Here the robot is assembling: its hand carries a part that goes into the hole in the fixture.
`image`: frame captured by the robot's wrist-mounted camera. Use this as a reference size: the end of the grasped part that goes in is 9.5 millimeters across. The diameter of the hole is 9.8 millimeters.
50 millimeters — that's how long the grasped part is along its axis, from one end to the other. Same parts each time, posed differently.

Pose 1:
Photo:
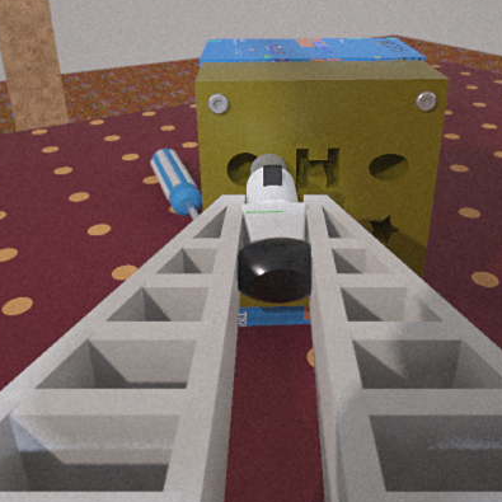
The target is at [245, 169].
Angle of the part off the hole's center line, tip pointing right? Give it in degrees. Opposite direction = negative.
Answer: 0
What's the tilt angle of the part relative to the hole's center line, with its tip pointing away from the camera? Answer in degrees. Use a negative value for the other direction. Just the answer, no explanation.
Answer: 0
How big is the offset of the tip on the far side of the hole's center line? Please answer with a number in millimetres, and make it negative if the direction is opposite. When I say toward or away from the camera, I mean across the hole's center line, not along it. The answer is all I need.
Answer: -0.1
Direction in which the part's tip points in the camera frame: [-0.05, -0.39, 0.92]

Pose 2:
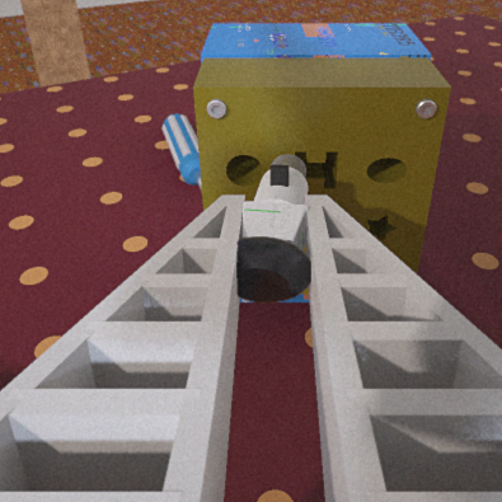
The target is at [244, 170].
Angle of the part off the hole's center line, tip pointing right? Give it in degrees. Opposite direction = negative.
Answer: +7
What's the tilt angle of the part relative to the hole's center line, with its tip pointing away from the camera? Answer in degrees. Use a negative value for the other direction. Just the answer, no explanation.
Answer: +7
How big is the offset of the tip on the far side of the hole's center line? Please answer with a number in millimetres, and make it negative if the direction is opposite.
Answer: -1.9
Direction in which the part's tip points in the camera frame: [0.13, -0.39, 0.91]

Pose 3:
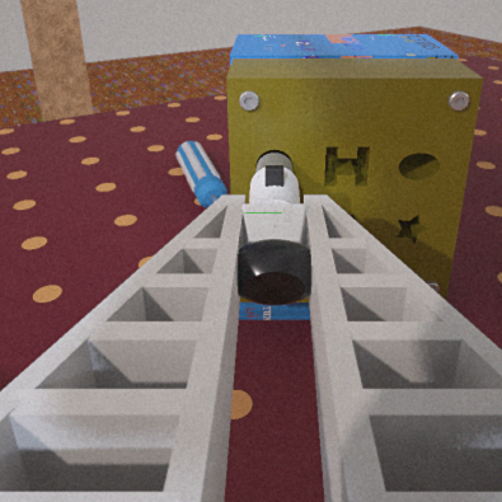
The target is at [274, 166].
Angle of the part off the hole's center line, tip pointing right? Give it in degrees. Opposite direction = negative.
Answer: 0
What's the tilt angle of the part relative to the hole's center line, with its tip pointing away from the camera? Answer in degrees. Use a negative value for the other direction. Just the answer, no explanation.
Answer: 0
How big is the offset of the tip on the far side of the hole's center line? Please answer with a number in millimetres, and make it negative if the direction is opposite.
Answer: +0.1
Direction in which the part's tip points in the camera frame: [0.00, -0.41, 0.91]
